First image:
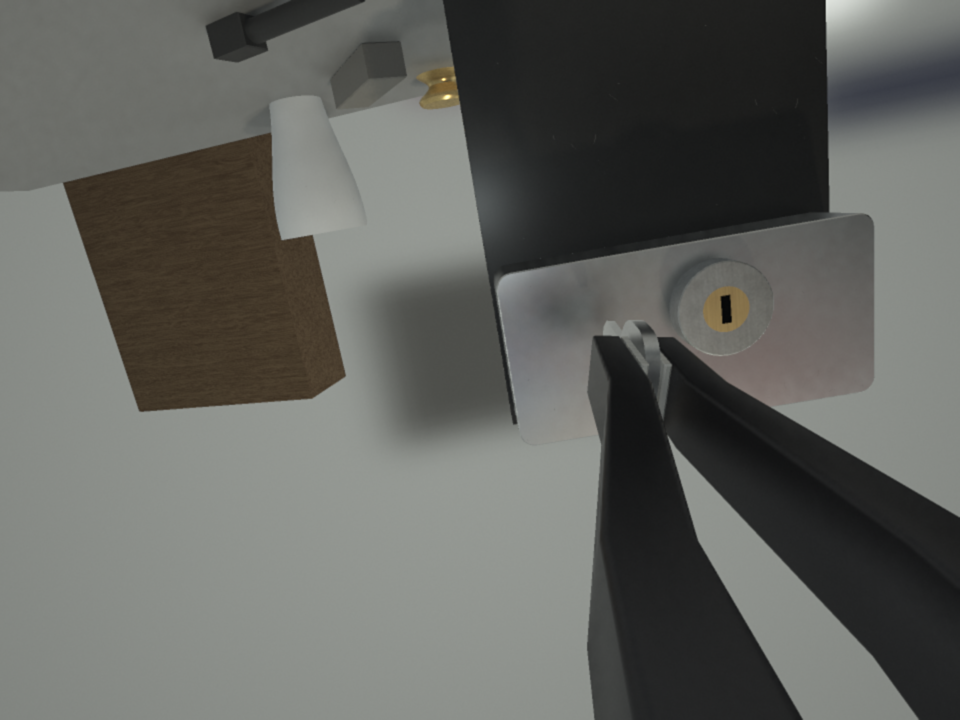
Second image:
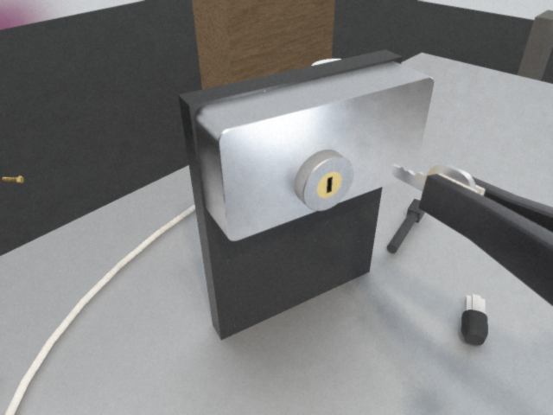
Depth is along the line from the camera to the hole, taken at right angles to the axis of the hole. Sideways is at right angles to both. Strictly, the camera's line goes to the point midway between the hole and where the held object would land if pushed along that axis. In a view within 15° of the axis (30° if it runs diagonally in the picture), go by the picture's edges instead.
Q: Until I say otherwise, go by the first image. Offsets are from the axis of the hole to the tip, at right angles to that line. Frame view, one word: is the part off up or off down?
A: down

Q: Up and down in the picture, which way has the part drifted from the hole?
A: Down

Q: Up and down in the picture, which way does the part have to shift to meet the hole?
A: Up

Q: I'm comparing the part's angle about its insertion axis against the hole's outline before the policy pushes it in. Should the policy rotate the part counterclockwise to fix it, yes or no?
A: Yes.

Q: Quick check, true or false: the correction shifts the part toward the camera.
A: False
